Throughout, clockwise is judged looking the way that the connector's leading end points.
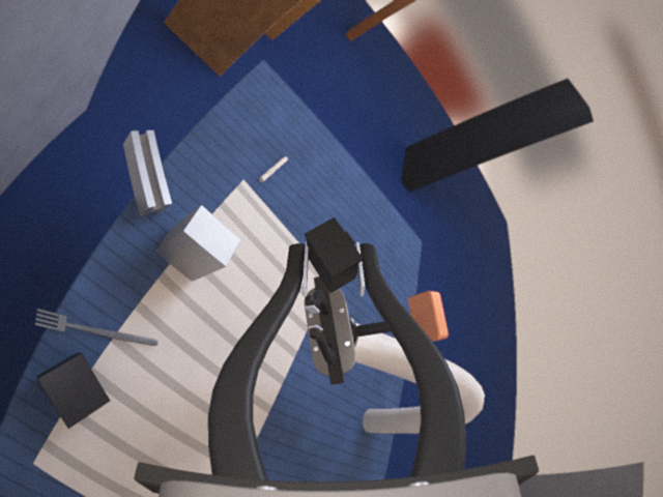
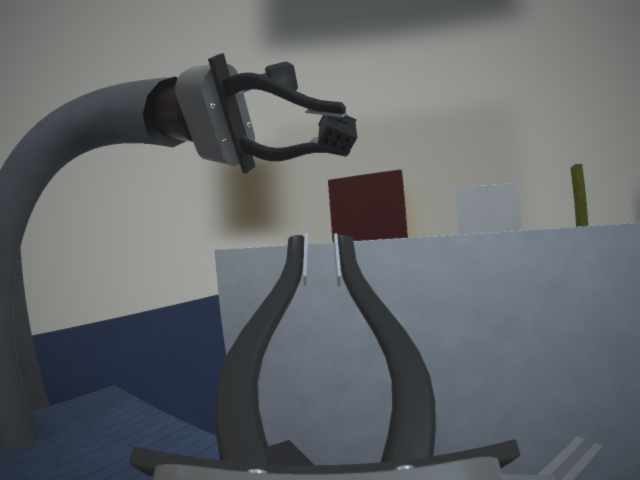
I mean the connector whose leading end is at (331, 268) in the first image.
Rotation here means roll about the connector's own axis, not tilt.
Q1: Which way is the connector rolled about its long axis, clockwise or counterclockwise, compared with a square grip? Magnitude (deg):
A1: Counterclockwise, 32°
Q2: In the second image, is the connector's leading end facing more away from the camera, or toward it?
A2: Toward
